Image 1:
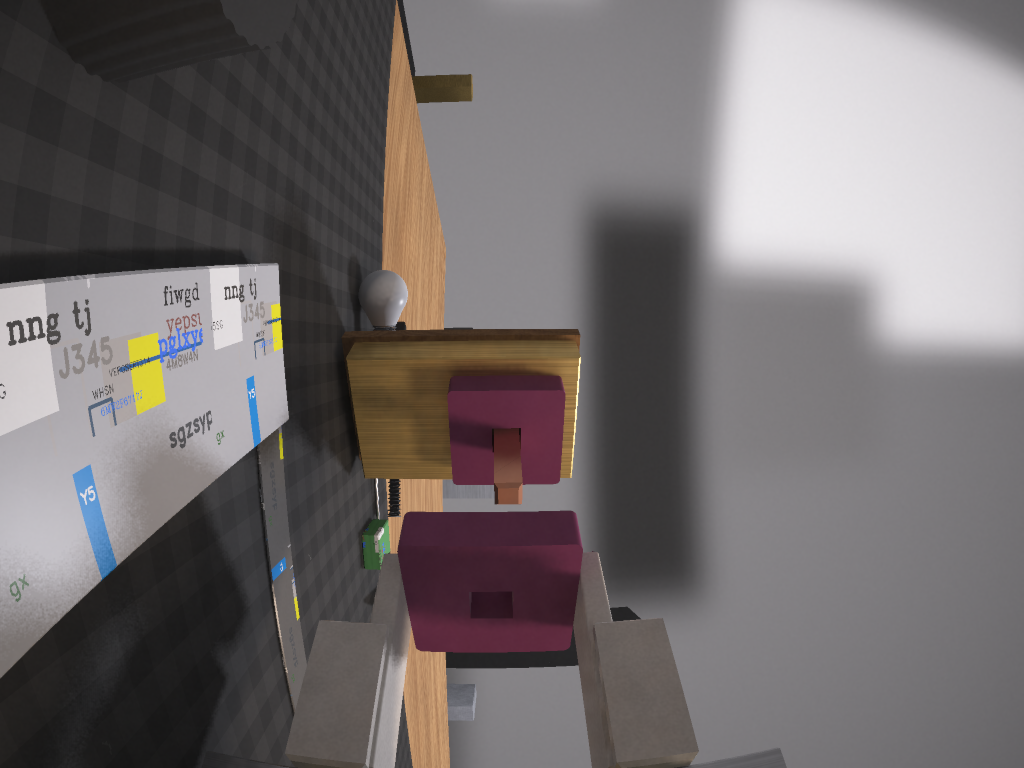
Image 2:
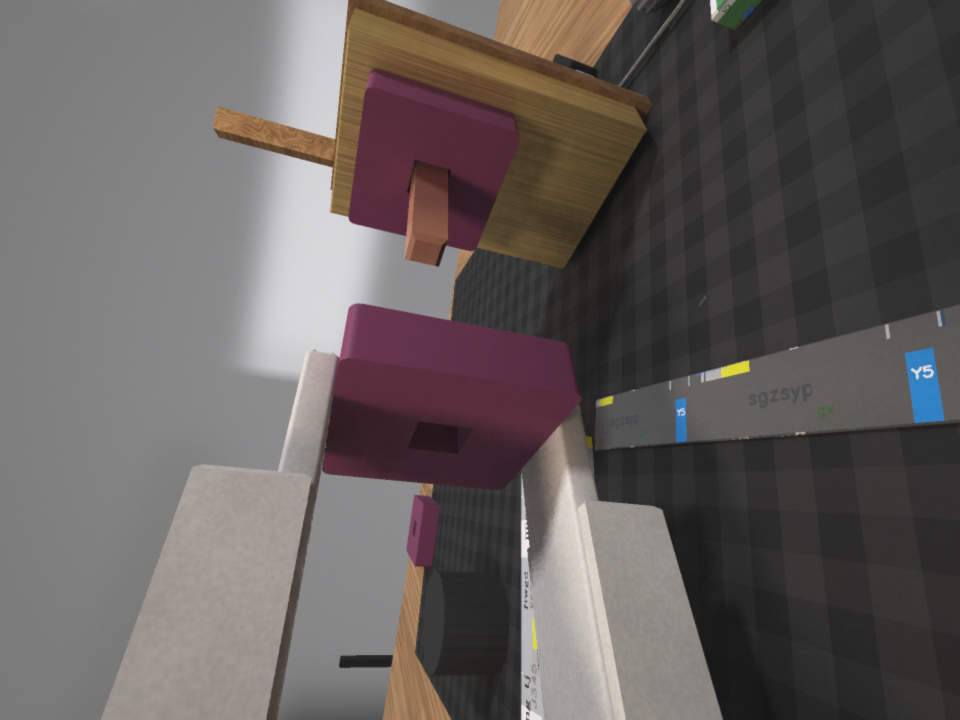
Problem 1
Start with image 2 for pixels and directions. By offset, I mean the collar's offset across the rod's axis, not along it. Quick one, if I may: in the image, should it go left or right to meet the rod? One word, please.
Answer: left
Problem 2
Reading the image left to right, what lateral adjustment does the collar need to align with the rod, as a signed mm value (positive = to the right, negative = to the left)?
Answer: -4.4 mm
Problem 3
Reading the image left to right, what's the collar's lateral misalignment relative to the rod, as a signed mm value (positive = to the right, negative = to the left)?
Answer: +4.4 mm
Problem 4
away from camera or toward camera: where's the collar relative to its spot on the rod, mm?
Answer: away from camera, 6.2 mm
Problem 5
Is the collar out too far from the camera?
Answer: Yes
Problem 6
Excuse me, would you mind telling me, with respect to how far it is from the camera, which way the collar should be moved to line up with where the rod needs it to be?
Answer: Nearer the camera
